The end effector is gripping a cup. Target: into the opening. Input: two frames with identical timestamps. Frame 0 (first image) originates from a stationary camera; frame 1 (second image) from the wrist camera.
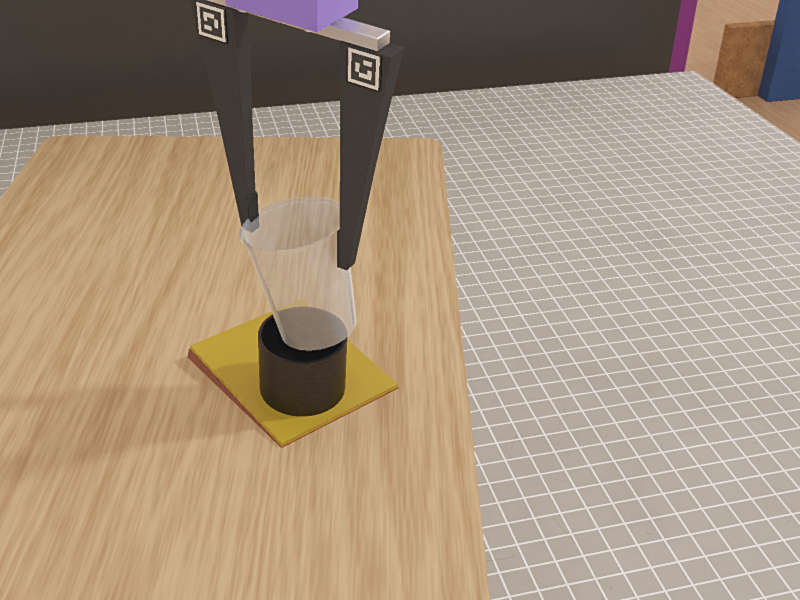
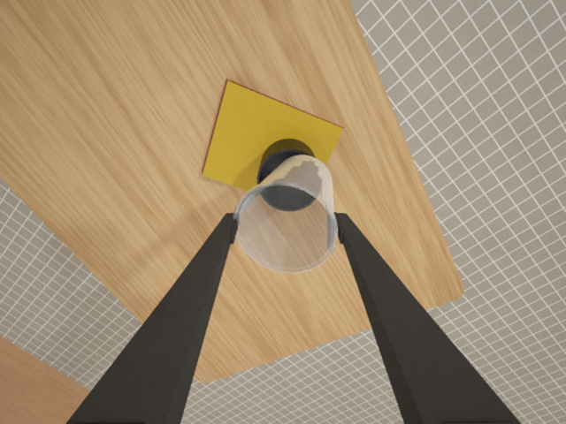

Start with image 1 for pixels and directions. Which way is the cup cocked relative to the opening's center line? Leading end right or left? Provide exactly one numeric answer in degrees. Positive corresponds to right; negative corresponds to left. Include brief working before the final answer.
Leading end at (318,326)
50 mm back along its center line: (299,248)
If it were straight, that would be at (320,250)
The difference has a component of 20.9 px left
At about 1.97 px/mm, that's 20.9 / 1.97 = 10.6 mm
Its back end leans asin(10.6 / 50) = 12° that way, so its leading end points right
So: 12

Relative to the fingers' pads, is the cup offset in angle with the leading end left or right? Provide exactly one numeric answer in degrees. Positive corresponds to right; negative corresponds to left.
13

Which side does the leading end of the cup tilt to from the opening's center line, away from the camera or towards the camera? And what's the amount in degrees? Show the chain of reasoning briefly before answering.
If it were straight, the cup would be seen about 51° from end-on
It's seen about 56° from end-on
Its back end leans 56 - 51 = 5° away from the camera, so its leading end points towards the camera
So: 5° towards

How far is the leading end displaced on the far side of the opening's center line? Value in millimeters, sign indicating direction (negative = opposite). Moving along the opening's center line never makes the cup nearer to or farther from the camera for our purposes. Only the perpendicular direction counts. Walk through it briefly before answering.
Image 1: leading end at (318,326), opening at (302,334)
Image 2: leading end at (302,183), opening at (289,181)
Let g be the gap along the axis, d the offset away from image 1's camera, and s the offset to the right in image 1
s ≈ 8.7 mm
In image 1 it looks 3.8 mm out along the axis: 0.77 g + 0.64 d - 0.01 s = 3.8
In image 2 it looks 1.7 mm out along the axis: 0.34 g - 0.83 d - 0.45 s = 1.7
Solving: g = 8.0 mm, d = -3.5 mm
So: -3.5
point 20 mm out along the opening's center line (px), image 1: (303,305)
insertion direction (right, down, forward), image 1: [-0.07, 0.79, 0.61]
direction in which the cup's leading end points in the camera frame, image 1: [0.15, 0.82, 0.55]
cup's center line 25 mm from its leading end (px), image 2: (296,198)
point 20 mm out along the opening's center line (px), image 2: (290,191)
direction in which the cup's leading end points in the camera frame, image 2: [0.22, -0.47, 0.86]
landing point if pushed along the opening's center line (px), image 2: (302,179)
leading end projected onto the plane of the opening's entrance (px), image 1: (318,338)
